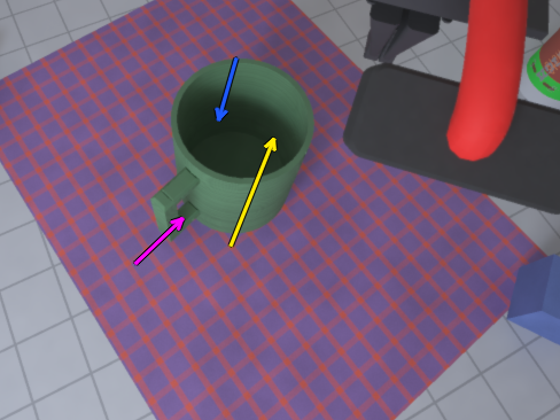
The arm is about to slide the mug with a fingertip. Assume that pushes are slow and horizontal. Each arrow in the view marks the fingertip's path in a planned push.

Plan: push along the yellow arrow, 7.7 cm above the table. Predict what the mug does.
It slides, and turns counterclockwise by about 40° (seen from above).
